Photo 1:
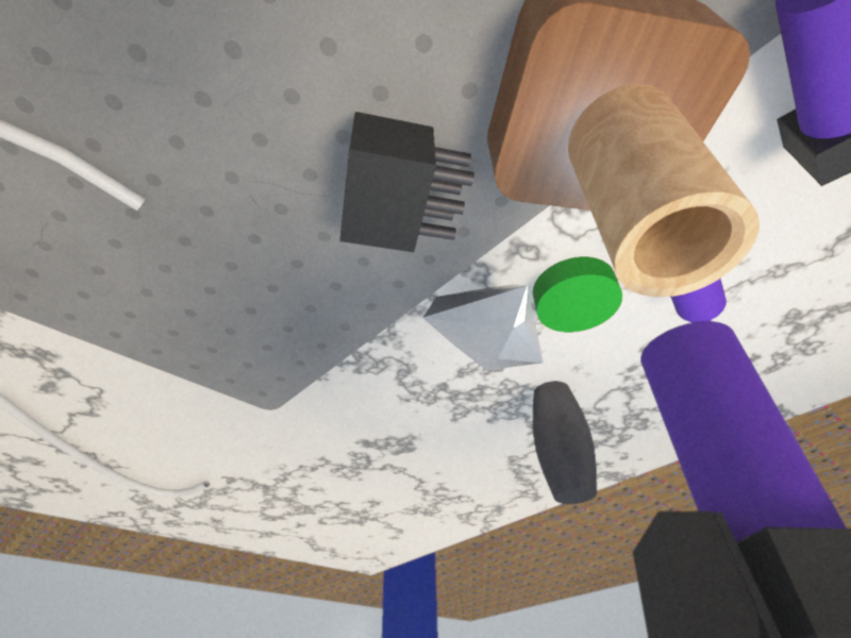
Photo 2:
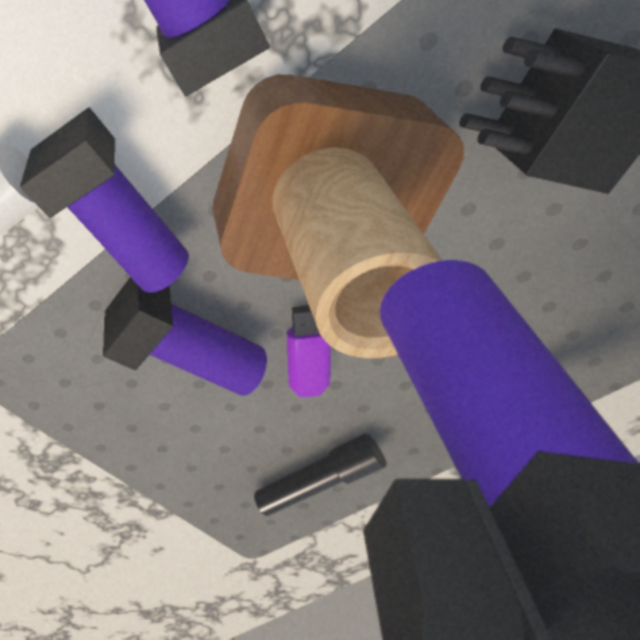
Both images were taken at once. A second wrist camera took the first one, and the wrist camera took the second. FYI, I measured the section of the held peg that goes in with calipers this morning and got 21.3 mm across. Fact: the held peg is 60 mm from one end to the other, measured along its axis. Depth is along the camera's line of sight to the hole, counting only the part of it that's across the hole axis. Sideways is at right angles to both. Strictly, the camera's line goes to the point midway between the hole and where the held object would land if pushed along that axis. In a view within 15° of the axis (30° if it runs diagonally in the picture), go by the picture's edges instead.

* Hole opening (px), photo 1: [684, 250]
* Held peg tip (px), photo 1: [686, 350]
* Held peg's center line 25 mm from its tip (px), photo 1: [732, 446]
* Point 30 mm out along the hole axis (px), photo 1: [741, 350]
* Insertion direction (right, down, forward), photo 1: [-0.03, -0.75, 0.66]
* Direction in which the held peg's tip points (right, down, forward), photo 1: [-0.03, -0.75, 0.66]
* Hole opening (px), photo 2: [385, 308]
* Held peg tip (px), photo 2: [435, 303]
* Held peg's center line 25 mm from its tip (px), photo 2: [499, 402]
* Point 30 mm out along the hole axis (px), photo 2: [439, 409]
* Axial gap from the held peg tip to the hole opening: 17.5 mm
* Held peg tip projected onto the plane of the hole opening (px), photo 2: [402, 252]
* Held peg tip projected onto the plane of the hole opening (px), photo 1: [661, 297]
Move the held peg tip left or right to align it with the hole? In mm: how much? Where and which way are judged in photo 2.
9.2 mm left
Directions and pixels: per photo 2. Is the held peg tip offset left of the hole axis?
No
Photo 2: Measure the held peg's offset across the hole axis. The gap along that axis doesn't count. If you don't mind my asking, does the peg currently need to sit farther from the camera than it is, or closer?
farther
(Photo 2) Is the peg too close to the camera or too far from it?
Too close
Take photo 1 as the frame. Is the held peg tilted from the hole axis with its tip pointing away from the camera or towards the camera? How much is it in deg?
0°
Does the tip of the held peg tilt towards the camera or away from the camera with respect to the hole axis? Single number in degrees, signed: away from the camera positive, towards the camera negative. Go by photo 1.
0
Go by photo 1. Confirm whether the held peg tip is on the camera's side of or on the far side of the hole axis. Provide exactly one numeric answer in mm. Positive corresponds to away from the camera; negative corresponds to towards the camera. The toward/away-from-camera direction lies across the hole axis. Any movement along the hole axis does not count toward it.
13.1
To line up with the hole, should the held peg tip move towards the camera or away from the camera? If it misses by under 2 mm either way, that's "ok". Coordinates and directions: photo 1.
Towards
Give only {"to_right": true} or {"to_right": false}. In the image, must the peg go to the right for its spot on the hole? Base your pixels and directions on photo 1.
{"to_right": true}
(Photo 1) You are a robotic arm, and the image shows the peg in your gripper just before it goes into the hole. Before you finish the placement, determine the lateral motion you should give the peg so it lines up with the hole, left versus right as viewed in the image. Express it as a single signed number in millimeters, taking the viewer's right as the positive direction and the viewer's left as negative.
+9.4 mm
